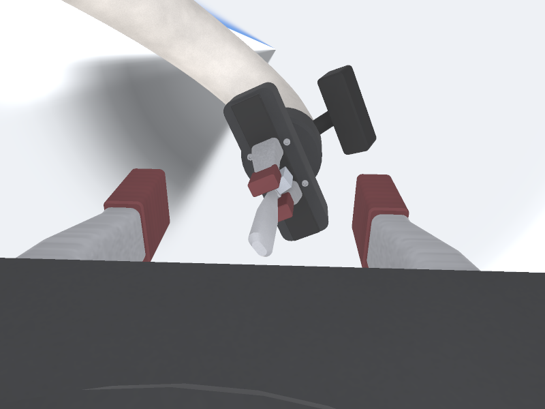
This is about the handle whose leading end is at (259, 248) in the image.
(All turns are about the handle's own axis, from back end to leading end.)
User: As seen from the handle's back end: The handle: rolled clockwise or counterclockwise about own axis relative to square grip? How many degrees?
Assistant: clockwise, 12.4 degrees

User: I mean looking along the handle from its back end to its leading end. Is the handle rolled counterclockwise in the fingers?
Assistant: no

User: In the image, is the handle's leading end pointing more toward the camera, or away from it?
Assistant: toward

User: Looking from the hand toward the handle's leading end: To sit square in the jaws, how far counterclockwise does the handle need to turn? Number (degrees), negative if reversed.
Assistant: +12.4
